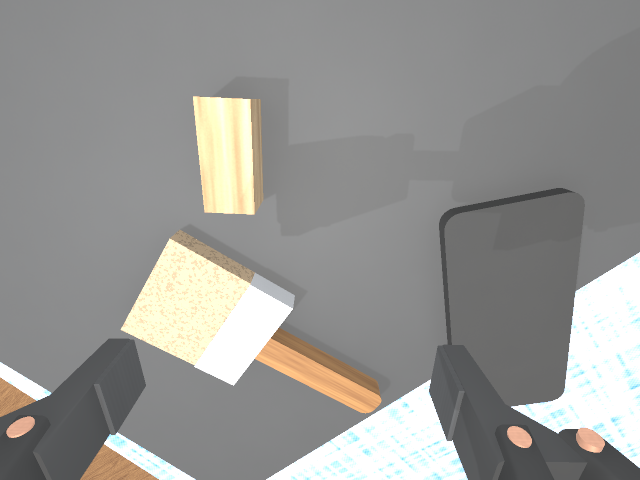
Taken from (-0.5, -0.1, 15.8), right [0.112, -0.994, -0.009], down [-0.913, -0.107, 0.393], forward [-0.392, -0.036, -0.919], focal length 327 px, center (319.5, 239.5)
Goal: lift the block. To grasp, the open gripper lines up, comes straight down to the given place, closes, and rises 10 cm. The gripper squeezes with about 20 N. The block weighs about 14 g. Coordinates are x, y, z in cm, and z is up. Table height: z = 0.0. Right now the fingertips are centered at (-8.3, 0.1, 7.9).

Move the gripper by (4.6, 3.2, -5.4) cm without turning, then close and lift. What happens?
The fingers miss it, and close on air.
